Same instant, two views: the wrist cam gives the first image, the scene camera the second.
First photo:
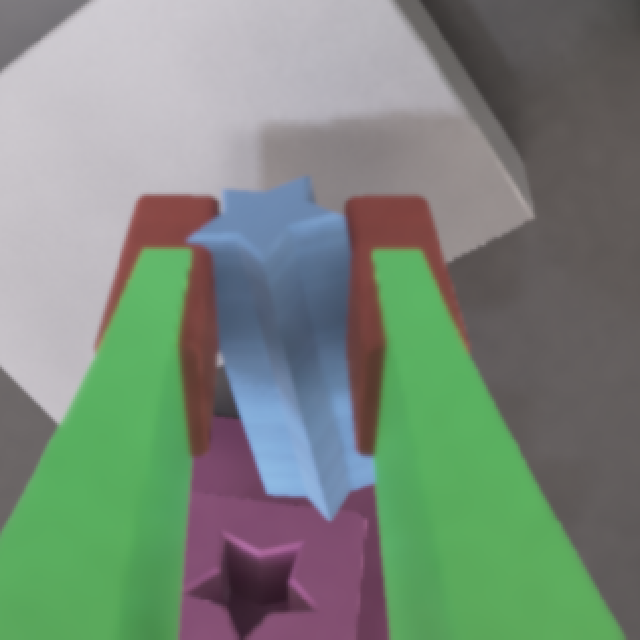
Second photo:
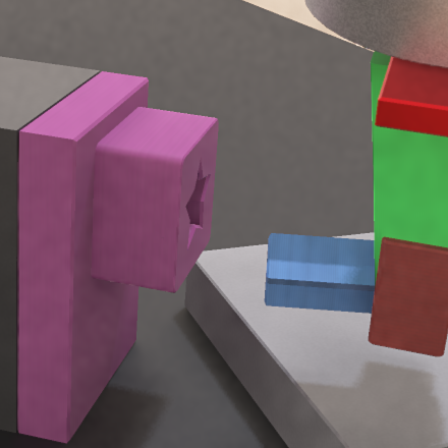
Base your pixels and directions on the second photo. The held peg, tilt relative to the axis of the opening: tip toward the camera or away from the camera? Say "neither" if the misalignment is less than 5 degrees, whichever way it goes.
toward
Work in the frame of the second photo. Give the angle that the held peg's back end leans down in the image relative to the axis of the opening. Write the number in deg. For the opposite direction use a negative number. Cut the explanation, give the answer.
-6
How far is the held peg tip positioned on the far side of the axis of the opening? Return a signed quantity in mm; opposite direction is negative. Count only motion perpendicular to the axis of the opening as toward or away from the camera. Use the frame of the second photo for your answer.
-6
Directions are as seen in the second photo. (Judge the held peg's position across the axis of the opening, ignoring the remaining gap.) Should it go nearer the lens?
No
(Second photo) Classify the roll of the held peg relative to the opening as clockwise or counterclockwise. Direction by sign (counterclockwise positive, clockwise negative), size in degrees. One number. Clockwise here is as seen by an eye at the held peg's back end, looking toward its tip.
9
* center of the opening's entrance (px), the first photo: (252, 583)
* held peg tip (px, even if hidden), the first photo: (327, 474)
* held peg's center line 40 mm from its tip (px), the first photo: (278, 275)
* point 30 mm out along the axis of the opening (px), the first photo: (245, 476)
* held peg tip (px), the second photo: (266, 265)
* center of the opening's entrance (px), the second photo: (197, 203)
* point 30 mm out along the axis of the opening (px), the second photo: (310, 221)
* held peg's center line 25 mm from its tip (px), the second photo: (366, 273)
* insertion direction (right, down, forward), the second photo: [-0.97, -0.15, 0.20]
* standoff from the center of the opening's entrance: 22 mm
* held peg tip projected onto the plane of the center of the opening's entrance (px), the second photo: (184, 251)
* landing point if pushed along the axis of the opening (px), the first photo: (323, 548)
